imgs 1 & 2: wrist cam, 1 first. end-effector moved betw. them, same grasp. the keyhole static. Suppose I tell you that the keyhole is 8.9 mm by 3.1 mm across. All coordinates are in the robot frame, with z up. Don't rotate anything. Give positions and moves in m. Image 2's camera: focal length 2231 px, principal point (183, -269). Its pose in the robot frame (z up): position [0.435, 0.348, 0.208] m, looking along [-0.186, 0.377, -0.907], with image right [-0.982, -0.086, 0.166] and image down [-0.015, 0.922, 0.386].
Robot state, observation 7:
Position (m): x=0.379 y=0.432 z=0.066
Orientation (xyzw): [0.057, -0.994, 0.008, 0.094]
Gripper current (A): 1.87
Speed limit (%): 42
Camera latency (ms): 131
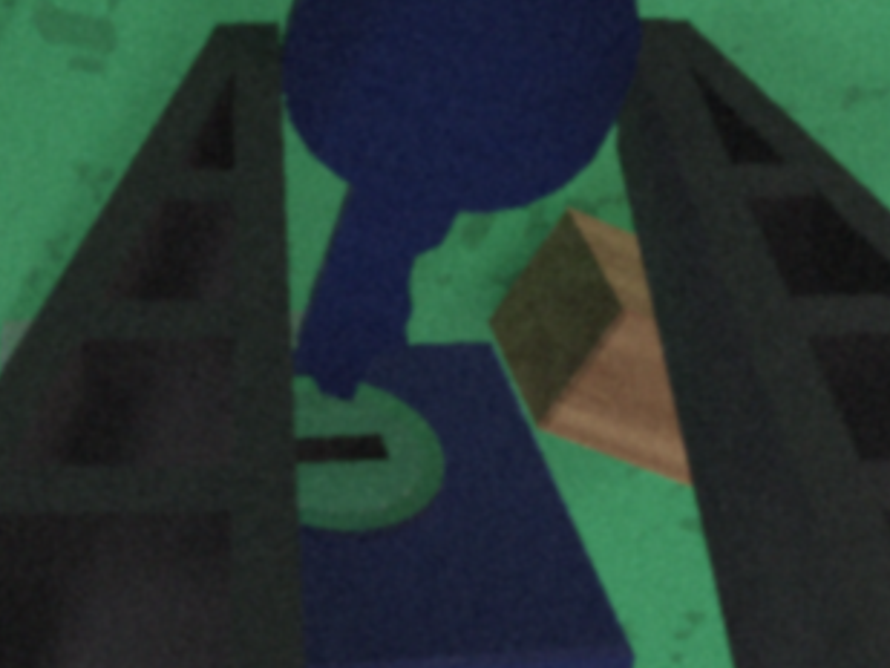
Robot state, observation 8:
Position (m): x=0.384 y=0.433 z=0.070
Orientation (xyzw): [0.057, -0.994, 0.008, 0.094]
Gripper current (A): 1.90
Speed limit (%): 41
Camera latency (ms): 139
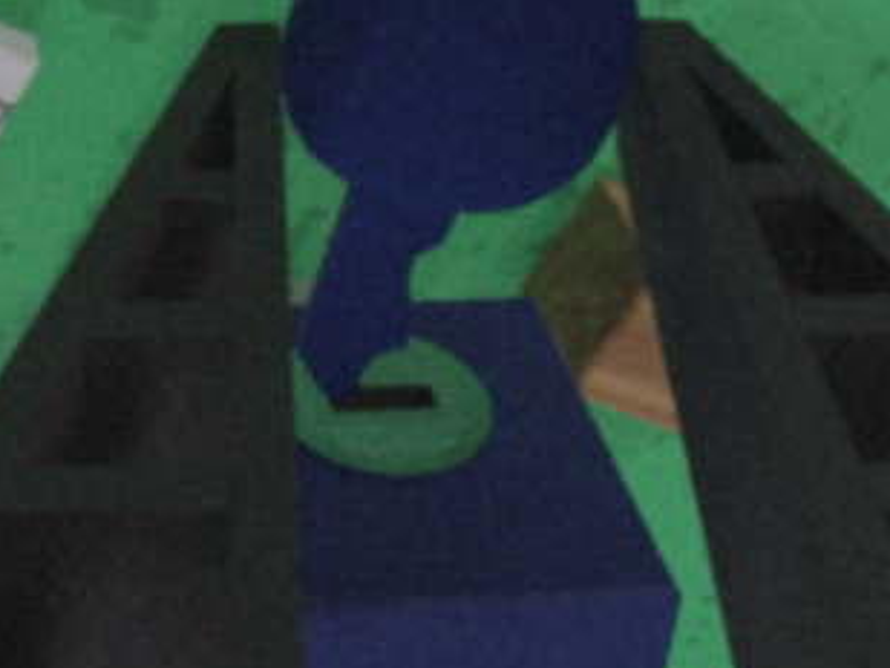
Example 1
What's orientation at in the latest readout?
[0.057, -0.994, 0.008, 0.094]
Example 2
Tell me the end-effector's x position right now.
0.384 m
